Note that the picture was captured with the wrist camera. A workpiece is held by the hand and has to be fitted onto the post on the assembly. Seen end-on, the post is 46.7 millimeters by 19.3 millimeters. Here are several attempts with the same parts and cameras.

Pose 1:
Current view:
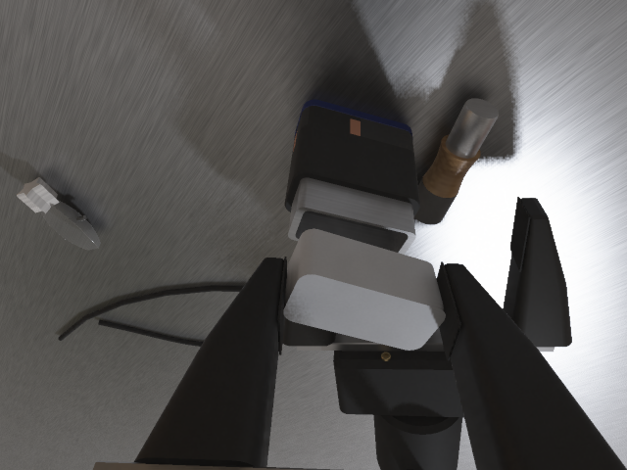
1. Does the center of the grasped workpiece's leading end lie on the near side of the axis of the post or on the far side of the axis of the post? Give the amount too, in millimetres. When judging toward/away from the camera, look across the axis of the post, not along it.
1.4 mm to the far side

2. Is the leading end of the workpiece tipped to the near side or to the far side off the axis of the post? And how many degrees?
10 degrees to the far side

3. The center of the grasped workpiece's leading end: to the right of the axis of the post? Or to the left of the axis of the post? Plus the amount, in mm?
3.6 mm right

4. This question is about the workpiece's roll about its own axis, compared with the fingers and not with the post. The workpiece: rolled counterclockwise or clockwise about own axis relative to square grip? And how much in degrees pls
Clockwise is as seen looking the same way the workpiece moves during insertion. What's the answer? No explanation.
18 degrees clockwise
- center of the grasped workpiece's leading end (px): (360, 267)
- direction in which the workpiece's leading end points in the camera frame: [0.03, -0.63, 0.77]

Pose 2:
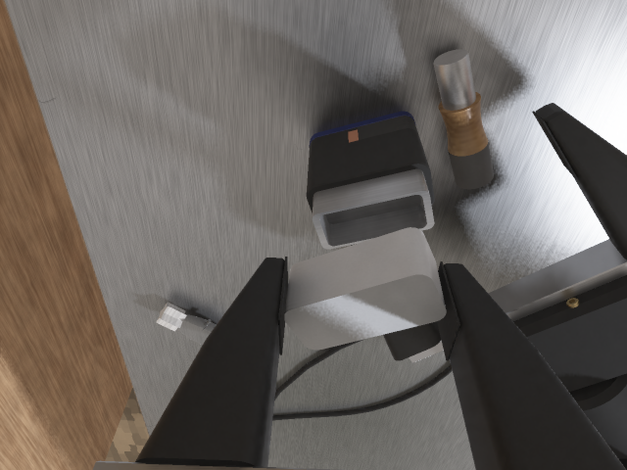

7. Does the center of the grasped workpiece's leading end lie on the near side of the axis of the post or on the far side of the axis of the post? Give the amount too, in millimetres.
2.1 mm to the far side

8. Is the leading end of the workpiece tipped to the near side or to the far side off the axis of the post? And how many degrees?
1 degree to the near side

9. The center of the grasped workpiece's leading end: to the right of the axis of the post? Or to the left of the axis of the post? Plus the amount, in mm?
6.1 mm left

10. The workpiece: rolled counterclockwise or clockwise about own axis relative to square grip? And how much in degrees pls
27 degrees counterclockwise
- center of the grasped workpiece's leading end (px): (361, 267)
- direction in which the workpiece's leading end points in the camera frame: [0.06, -0.65, 0.76]

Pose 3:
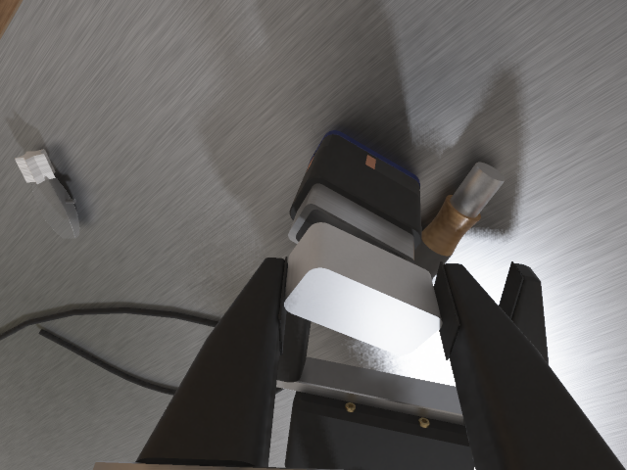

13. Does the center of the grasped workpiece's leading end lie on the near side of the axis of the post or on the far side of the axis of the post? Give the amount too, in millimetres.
1.6 mm to the far side

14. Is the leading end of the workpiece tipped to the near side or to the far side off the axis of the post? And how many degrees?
5 degrees to the near side

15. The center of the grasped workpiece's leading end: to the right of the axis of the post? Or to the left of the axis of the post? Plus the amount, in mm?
4.7 mm right

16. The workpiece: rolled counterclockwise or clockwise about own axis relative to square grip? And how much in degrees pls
29 degrees clockwise
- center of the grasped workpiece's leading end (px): (360, 267)
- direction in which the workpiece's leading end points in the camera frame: [0.03, -0.63, 0.77]

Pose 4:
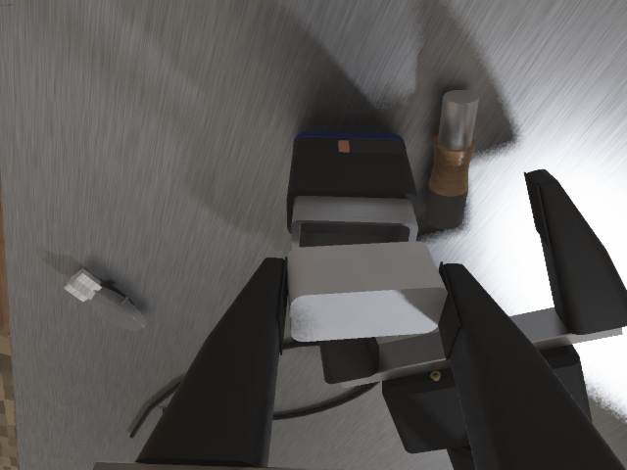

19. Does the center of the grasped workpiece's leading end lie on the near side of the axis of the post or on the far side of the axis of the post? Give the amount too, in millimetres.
3.2 mm to the far side

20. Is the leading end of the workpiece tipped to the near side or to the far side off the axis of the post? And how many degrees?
2 degrees to the near side

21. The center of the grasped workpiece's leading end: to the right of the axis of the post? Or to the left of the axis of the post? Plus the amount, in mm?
0.6 mm right

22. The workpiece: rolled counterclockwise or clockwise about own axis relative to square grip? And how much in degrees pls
0 degrees
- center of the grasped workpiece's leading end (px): (356, 267)
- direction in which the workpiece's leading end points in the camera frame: [-0.10, -0.64, 0.76]

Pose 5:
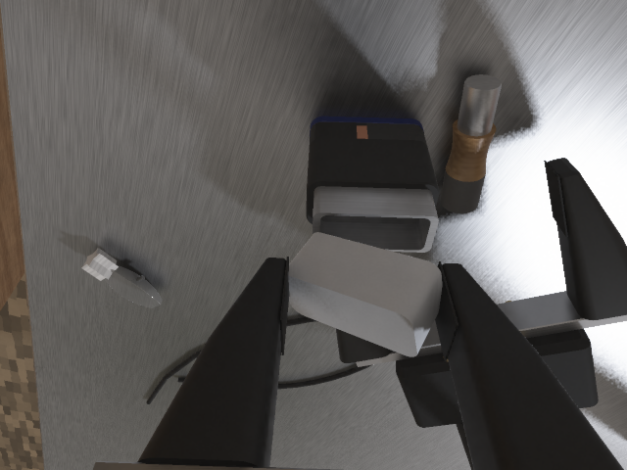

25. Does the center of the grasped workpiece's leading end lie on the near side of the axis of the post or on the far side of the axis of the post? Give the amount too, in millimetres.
2.3 mm to the far side

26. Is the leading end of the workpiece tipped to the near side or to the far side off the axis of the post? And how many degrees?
2 degrees to the near side

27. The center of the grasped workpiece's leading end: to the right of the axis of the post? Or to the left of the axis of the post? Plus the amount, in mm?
0.6 mm left

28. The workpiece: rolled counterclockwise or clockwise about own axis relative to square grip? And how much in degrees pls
17 degrees counterclockwise
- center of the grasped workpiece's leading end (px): (375, 267)
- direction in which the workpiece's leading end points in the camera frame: [0.53, -0.66, 0.53]
